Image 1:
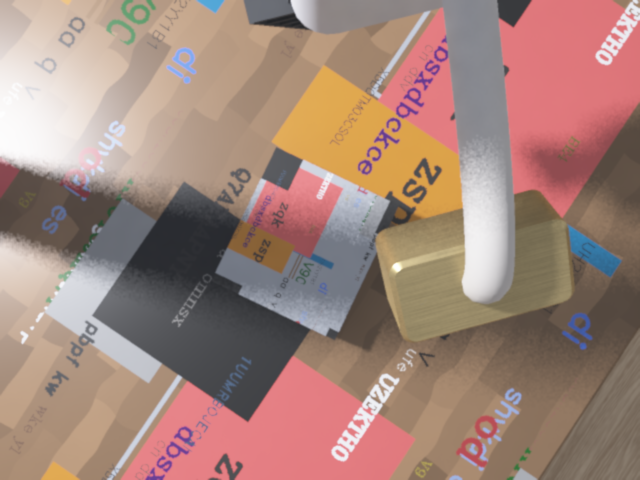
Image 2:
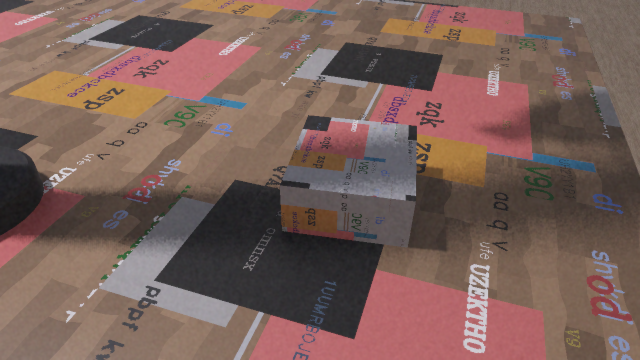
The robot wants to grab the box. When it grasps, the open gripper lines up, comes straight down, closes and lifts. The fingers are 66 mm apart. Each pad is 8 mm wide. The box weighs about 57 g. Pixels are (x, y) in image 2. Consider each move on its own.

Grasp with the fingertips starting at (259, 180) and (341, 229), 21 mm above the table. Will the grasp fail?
Yes.

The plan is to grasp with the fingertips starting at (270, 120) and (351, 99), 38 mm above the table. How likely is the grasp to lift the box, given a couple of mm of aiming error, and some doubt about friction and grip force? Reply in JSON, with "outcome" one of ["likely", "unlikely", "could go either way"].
{"outcome": "unlikely"}
